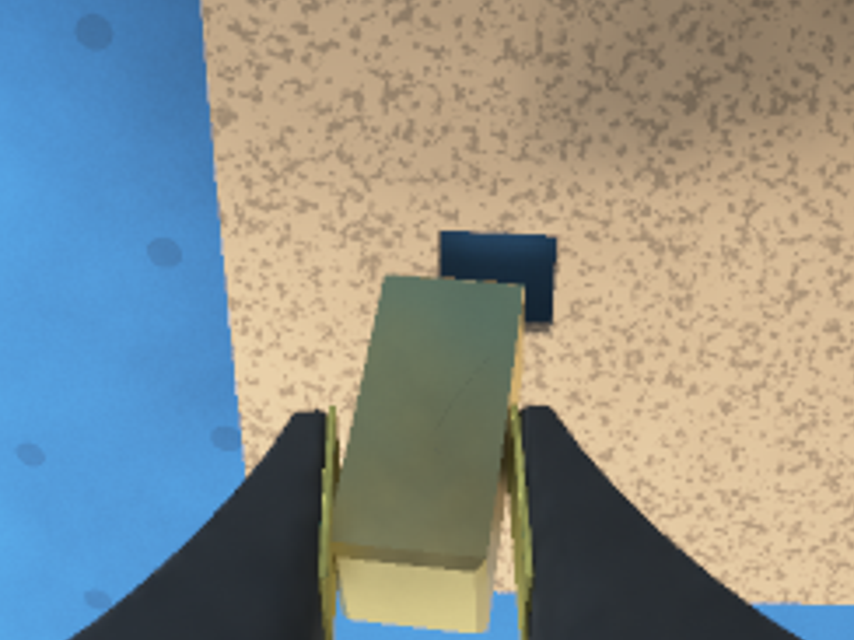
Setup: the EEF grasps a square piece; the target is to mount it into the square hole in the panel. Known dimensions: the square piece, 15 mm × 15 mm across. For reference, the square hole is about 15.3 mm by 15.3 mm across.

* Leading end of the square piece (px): [457, 317]
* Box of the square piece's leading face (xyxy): [396, 274, 515, 358]
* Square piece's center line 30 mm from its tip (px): [416, 552]
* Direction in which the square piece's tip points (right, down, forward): [0.16, -0.78, 0.60]
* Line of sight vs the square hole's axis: 33°

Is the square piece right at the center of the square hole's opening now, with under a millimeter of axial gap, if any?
No
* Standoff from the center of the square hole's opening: 25.8 mm
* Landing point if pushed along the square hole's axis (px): [469, 201]

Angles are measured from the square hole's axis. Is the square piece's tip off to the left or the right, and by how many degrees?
The right, 3°

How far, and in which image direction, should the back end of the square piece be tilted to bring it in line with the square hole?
3° to the right

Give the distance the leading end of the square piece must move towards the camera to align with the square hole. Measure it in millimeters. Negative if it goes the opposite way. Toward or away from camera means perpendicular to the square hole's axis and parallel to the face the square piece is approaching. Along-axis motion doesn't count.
-12.0

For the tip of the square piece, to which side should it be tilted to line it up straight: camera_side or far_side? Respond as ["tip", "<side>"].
["tip", "far_side"]

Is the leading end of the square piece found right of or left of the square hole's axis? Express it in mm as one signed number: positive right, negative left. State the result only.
-4.4

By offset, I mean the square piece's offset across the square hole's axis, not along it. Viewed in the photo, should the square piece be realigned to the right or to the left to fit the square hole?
Right

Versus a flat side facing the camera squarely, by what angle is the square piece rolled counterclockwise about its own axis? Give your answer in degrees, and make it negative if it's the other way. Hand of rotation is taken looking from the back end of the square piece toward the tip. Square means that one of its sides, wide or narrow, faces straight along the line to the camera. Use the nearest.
8
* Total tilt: 16°
